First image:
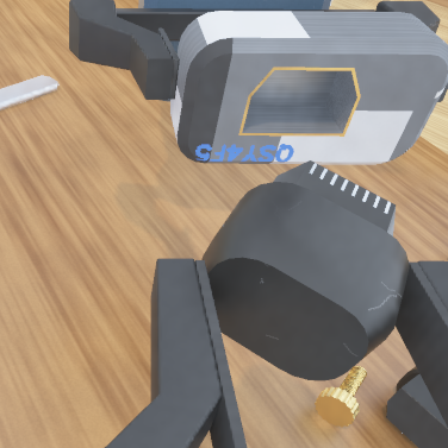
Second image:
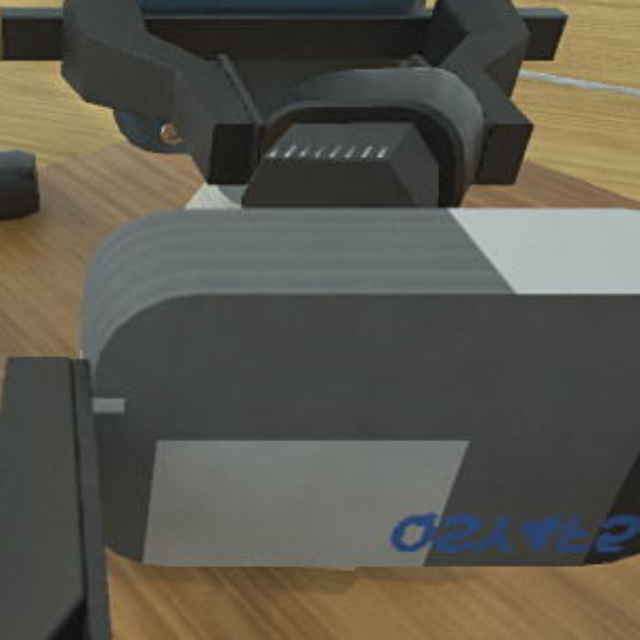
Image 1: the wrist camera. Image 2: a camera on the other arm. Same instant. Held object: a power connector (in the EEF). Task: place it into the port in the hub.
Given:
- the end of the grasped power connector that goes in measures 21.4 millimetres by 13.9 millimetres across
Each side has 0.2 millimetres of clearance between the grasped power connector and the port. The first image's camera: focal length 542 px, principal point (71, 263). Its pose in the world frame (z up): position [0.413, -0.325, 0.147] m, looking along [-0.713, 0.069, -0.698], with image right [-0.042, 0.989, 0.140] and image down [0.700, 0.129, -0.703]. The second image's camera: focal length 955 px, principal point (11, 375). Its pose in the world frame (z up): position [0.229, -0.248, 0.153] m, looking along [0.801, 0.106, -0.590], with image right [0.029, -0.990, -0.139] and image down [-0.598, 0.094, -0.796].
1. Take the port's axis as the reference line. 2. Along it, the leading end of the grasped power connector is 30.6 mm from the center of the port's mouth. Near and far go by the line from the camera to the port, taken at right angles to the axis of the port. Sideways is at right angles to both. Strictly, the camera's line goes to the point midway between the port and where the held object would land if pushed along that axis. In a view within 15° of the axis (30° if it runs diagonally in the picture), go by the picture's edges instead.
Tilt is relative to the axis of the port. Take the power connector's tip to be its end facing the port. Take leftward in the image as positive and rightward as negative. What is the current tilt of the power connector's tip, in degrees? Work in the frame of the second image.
27°

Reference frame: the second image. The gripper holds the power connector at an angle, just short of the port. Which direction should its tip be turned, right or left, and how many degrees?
Right, 27 degrees

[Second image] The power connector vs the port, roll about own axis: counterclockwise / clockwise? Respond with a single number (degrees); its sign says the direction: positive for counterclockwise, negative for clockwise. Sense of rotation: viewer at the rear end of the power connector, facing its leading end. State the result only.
-13

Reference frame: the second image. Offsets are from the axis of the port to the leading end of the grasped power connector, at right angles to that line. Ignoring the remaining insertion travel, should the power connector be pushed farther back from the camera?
No.

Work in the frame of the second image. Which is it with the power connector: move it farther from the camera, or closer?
Move it closer to the camera, 4.9 mm.

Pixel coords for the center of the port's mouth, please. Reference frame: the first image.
(302, 103)

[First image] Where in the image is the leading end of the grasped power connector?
(329, 211)

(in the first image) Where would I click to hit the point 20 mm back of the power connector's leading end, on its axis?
(297, 278)

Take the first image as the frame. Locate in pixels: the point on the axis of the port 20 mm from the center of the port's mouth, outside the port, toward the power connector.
(333, 157)

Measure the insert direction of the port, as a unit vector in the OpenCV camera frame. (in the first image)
[0.01, -0.71, 0.71]

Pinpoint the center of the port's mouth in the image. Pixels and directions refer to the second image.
(386, 319)

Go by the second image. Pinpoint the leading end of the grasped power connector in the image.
(324, 212)

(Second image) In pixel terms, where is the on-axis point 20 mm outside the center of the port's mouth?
(330, 222)

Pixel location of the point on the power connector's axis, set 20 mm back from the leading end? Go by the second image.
(368, 151)

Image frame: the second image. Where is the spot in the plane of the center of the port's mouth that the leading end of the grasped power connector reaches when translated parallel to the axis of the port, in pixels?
(406, 353)

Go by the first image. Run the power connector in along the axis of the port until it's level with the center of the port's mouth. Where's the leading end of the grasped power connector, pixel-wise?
(283, 120)

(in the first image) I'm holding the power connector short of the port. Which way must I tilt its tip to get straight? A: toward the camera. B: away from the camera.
A

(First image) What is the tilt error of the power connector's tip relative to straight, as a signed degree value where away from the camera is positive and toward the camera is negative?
+23°

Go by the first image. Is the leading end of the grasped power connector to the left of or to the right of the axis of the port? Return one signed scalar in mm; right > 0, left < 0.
-4.7

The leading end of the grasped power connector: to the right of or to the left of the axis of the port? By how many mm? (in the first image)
4.7 mm left
